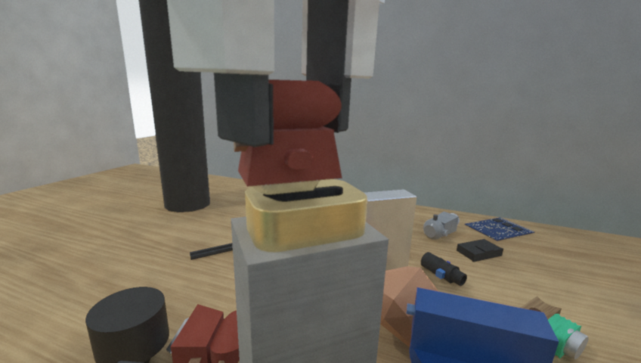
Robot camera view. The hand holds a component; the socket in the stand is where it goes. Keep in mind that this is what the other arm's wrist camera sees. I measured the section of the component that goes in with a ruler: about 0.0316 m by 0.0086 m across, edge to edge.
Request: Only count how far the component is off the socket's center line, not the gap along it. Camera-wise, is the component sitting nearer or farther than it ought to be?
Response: nearer
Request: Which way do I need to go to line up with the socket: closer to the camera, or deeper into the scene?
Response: Deeper into the scene.
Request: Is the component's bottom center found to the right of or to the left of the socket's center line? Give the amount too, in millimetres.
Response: 8 mm left
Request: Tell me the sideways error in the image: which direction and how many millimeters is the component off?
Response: Left, 8 mm
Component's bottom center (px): (288, 189)
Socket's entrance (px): (307, 193)
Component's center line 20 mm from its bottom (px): (288, 141)
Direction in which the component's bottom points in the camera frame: [-0.03, 0.95, 0.30]
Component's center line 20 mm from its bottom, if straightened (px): (288, 141)
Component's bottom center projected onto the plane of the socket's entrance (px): (288, 196)
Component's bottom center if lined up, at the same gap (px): (307, 187)
